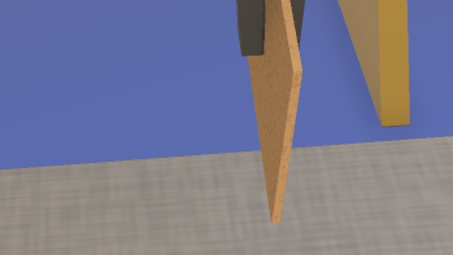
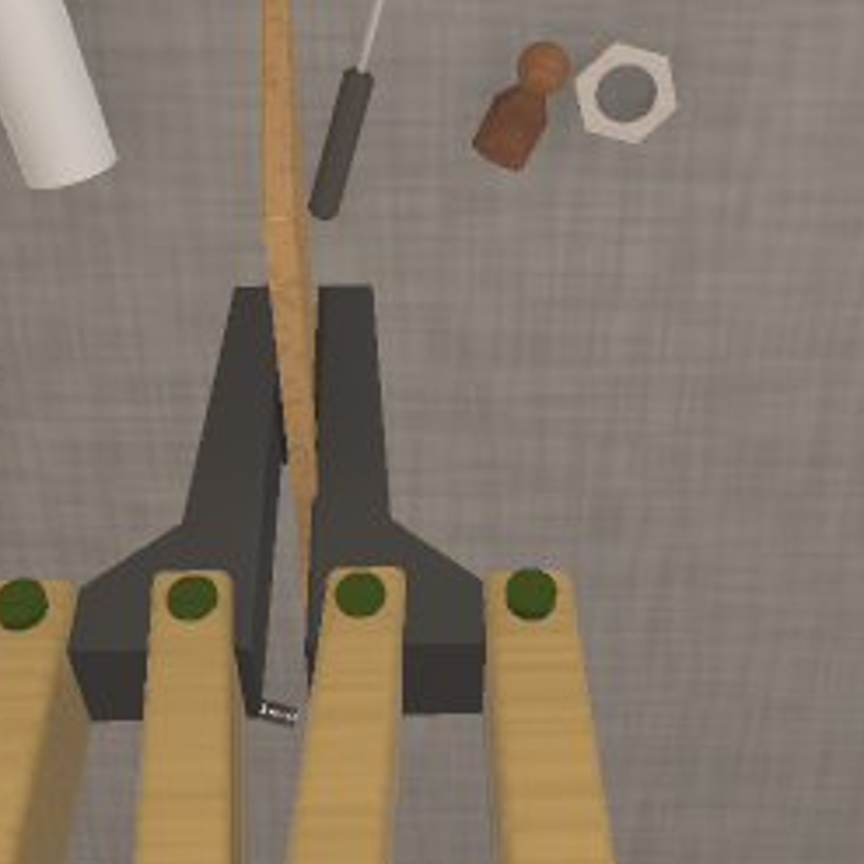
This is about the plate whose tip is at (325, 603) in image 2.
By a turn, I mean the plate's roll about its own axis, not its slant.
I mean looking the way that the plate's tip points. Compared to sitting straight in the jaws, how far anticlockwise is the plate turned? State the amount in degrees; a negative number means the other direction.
4.3
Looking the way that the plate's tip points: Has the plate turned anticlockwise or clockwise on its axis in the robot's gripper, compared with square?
anticlockwise
